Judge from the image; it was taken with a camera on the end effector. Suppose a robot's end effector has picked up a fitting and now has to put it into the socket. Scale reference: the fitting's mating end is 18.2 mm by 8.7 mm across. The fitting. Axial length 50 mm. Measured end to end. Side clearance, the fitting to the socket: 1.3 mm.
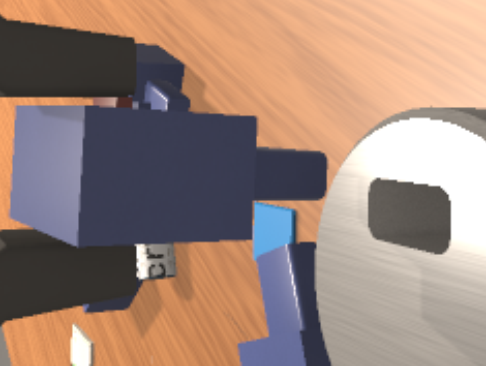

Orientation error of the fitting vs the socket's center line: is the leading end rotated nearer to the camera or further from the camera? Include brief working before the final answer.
If it were straight, the fitting would be seen about 57° from end-on
It's seen about 51° from end-on
Its tail end leans 57 - 51 = 6° nearer to the camera, so its leading end points further from the camera
Final answer: Further

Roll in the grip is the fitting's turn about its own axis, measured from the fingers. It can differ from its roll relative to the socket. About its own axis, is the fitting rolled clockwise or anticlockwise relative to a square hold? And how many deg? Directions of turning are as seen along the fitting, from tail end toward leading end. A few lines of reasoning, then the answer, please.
Across its leading end, its midline runs from [295, 194] to [297, 150]
Square in the fingers, that would run from [295, 194] to [297, 150]
So it's rolled about 0°
Final answer: 0 degrees

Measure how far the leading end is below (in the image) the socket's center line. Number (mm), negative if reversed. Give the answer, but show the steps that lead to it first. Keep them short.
Leading end at [296, 172], socket at [406, 214]
Gap along the axis ≈ 11.4 mm
Pushed straight in, it lands at [345, 171]
Its miss has a component of 44.8 px toward the top of the picture
Scale that way ≈ 5.48 px/mm
Offset = 44.8 / 5.48 = 8.2 mm
Final answer: -8.2

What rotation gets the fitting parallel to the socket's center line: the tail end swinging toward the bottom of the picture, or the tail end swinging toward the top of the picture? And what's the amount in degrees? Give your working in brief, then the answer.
Leading end at [296, 172]
30 mm back along its center line: [155, 169]
If it were straight, that would be at [147, 175]
The difference has a component of 5.1 px toward the top of the picture
At about 5.93 px/mm, that's 5.1 / 5.93 = 0.9 mm
Its tail end leans asin(0.9 / 30) = 2° that way, so its leading end points toward the bottom of the picture
Final answer: Down, 2 degrees

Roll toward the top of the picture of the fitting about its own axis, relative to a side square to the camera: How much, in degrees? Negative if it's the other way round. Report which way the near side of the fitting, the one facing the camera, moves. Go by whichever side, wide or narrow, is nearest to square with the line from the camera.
-4

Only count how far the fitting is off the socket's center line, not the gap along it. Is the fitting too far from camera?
Yes

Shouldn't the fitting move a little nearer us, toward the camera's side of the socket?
Yes
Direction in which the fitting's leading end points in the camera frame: [0.86, 0.06, 0.51]
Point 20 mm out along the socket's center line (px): [309, 219]
